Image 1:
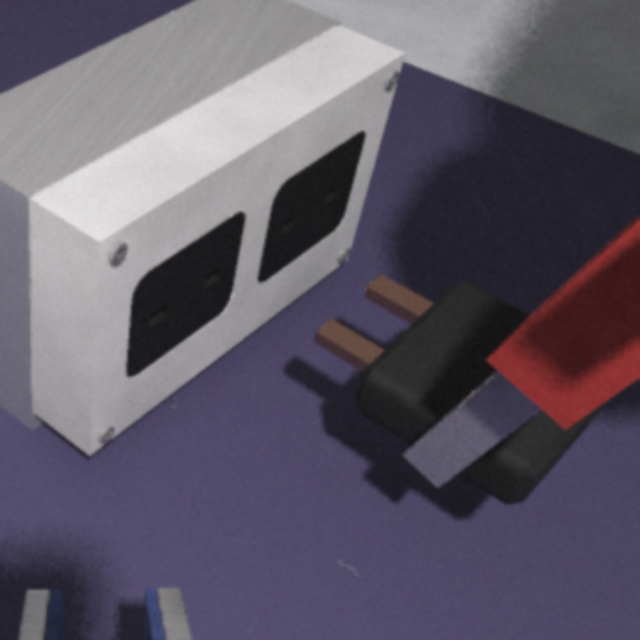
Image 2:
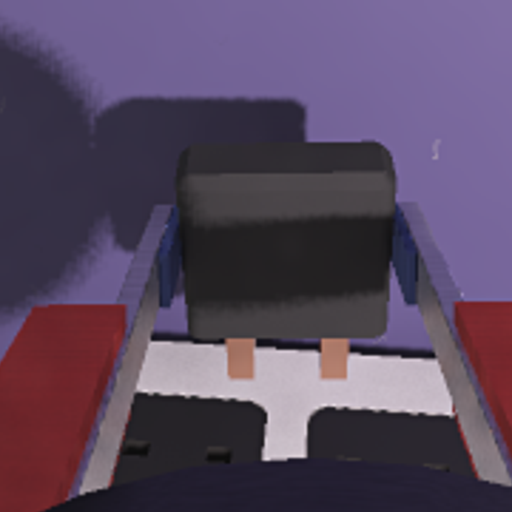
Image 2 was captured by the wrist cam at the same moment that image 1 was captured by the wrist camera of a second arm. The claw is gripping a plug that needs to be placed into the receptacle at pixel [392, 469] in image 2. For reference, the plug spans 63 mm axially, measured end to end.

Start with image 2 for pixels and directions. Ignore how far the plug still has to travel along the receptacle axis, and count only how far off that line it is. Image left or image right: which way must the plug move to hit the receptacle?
Image right
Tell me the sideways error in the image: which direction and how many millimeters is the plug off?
Left, 26.7 mm
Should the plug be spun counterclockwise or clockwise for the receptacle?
Clockwise
